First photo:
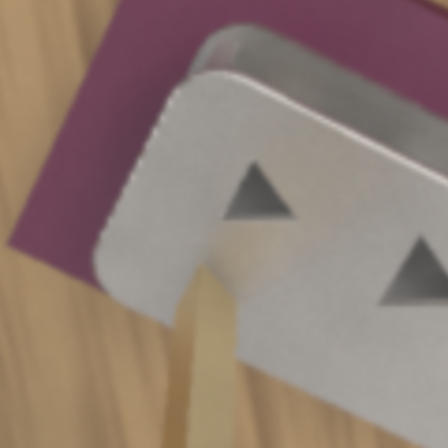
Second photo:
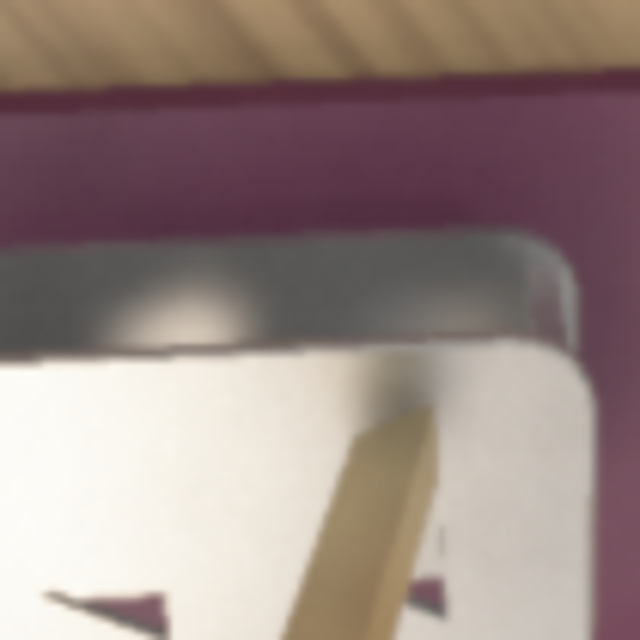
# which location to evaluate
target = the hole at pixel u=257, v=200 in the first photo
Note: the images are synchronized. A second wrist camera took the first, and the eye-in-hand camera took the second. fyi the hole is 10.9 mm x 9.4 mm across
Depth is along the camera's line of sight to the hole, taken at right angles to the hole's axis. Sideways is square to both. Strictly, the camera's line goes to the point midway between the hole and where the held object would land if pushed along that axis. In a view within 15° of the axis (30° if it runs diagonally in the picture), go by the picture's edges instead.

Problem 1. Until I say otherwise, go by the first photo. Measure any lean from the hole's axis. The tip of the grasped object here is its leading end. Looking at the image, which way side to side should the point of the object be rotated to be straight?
Right

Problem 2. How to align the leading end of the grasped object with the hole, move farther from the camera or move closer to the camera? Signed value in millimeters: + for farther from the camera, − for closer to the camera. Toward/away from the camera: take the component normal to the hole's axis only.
-16.0

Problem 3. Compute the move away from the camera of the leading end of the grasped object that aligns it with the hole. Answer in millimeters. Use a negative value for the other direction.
-16.0

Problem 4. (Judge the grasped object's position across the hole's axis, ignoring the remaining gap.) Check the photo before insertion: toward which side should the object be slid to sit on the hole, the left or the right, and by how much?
The right, 2.2 mm

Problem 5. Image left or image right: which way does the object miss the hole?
Image left

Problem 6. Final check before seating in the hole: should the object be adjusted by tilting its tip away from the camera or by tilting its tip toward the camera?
It should be adjusted by tilting its tip 2° away from the camera.

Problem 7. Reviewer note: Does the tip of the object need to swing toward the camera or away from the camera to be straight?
The tip needs to swing 2° away from the camera.

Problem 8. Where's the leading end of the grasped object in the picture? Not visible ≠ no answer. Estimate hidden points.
(204, 291)

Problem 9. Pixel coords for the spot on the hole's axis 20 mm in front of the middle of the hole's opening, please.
(227, 278)

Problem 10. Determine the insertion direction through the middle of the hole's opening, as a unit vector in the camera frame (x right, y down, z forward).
[0.06, -0.34, 0.94]

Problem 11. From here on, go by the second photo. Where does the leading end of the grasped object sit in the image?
(409, 440)

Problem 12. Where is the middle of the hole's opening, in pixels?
(409, 576)

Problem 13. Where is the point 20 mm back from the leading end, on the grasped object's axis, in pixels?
(361, 594)

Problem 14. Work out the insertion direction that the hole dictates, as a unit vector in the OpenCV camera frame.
[-0.08, -0.39, 0.92]

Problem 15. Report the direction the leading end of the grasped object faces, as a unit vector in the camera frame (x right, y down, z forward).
[0.12, -0.38, 0.92]

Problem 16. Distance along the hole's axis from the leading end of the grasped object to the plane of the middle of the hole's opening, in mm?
1.1 mm

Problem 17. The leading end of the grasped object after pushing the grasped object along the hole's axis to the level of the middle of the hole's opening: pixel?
(409, 433)

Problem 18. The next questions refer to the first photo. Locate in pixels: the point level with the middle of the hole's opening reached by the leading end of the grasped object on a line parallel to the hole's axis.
(206, 286)

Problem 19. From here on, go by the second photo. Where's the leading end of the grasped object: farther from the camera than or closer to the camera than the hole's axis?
Closer

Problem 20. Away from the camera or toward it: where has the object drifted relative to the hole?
Toward it
